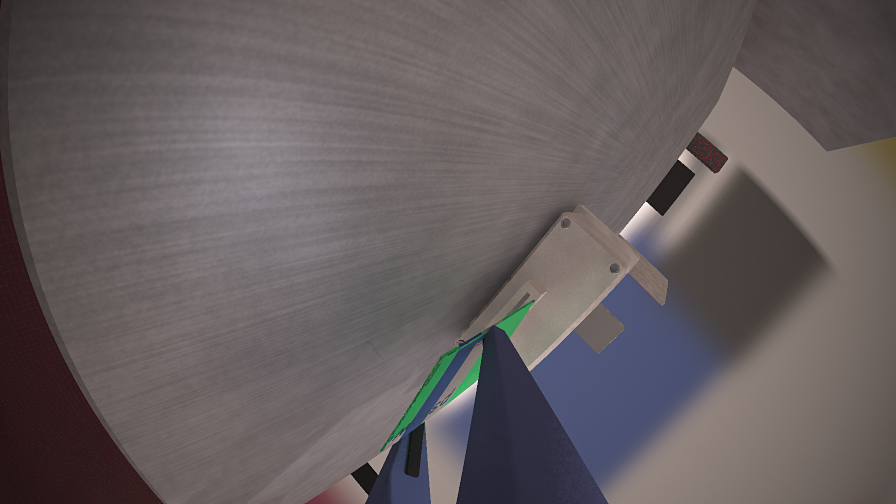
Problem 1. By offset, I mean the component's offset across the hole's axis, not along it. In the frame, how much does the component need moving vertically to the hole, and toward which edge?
3 mm, toward the top edge

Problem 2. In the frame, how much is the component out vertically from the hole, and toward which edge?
3 mm, toward the bottom edge

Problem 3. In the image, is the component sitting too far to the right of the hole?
Yes

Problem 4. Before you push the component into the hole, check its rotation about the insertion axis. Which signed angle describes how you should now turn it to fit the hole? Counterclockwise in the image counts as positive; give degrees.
-9°

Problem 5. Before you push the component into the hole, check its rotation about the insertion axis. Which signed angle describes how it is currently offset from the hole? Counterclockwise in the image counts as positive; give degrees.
+9°

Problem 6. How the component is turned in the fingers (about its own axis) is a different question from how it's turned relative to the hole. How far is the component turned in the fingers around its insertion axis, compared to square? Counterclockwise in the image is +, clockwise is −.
10°
